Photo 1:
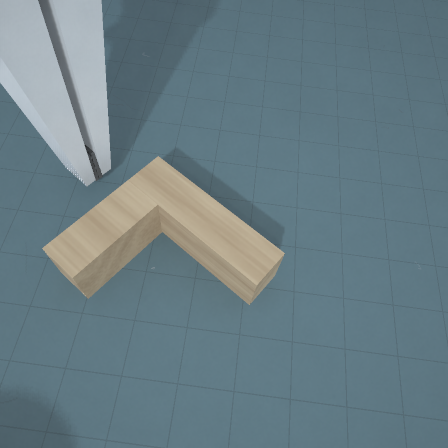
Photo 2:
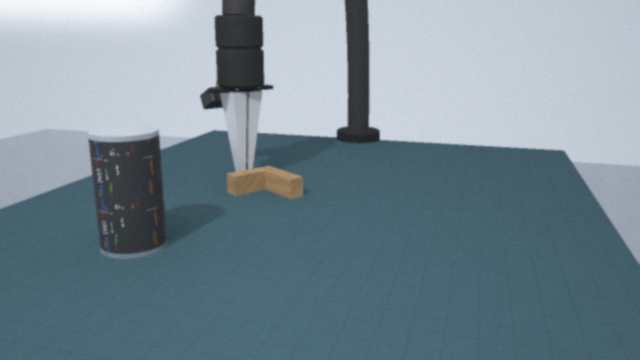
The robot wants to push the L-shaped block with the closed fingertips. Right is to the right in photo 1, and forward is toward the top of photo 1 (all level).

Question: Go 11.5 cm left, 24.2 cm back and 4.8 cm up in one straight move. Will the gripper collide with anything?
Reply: No.
